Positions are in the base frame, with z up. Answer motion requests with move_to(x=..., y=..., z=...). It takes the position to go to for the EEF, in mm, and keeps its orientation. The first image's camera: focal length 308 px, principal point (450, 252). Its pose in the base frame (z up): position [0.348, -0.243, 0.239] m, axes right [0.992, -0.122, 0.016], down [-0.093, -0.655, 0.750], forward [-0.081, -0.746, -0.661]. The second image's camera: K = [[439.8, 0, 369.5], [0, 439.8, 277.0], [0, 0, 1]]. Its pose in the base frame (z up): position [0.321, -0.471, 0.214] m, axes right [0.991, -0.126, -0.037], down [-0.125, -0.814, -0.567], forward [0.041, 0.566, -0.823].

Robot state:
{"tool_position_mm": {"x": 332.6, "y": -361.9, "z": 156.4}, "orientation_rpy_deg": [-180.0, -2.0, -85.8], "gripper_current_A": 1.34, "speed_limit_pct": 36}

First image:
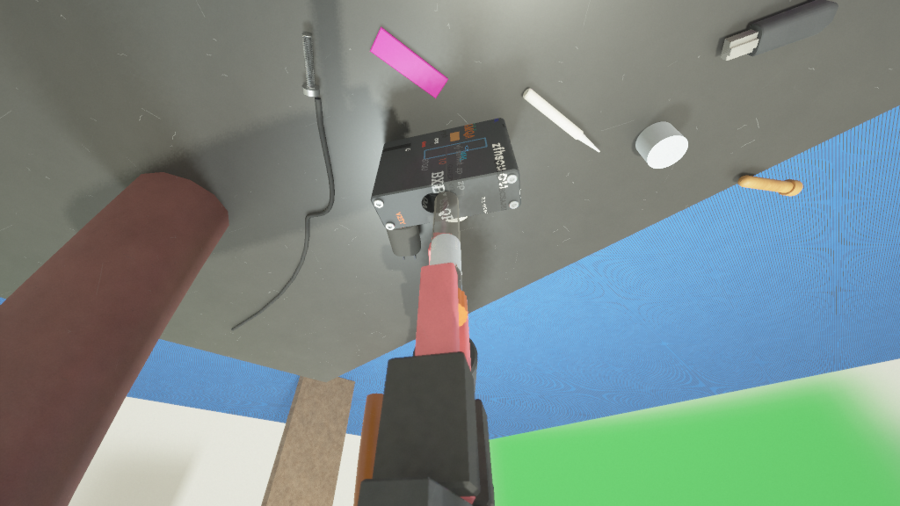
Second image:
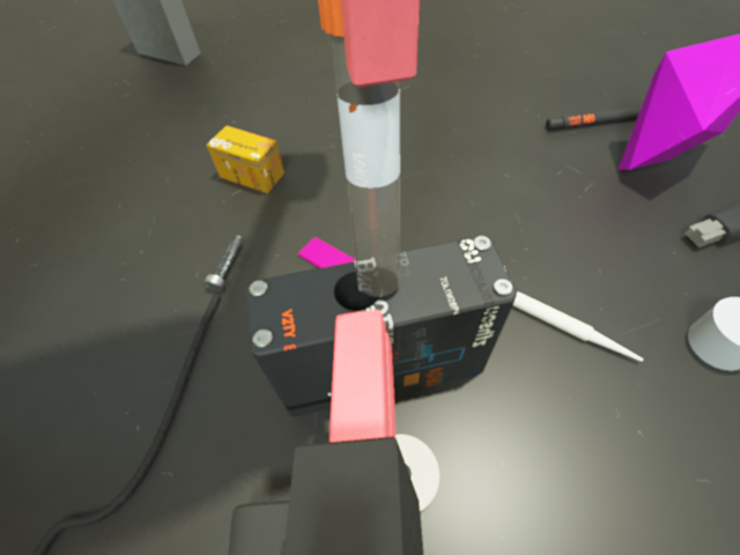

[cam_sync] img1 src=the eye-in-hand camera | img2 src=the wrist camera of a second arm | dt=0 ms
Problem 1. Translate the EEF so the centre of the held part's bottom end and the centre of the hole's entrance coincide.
move_to(x=323.9, y=-363.5, z=155.1)

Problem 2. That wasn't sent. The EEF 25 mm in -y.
move_to(x=332.6, y=-386.9, z=156.4)
